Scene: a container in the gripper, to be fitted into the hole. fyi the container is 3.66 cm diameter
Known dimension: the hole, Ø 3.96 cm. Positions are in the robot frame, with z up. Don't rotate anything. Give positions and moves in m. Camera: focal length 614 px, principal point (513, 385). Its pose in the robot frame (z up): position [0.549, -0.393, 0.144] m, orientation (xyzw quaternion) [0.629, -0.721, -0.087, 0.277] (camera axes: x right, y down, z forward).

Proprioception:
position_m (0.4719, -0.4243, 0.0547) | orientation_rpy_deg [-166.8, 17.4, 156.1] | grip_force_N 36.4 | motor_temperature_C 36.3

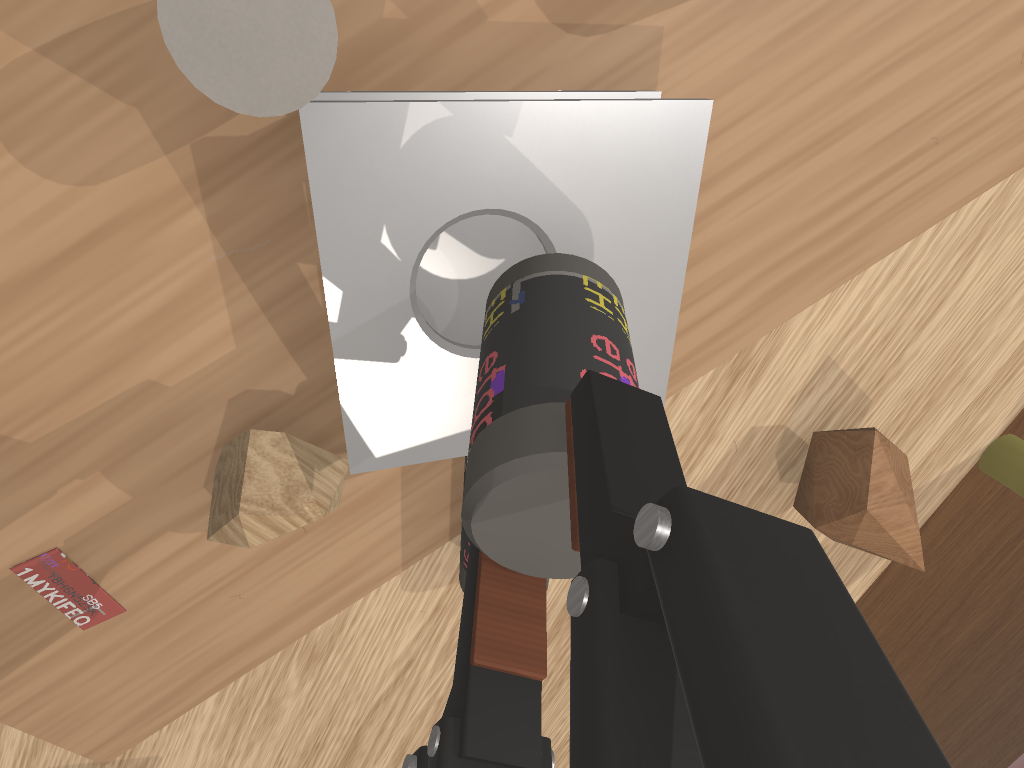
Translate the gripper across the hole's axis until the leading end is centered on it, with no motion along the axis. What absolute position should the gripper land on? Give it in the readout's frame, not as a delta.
(0.4757, -0.4099, 0.0547)
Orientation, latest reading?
[-166.8, 17.4, 156.1]
